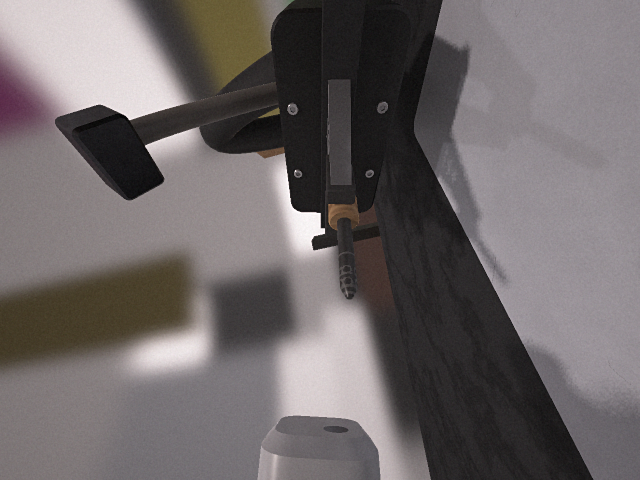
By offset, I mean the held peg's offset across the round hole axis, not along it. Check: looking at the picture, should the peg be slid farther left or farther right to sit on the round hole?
Farther left
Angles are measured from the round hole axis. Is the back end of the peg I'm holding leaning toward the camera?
No.
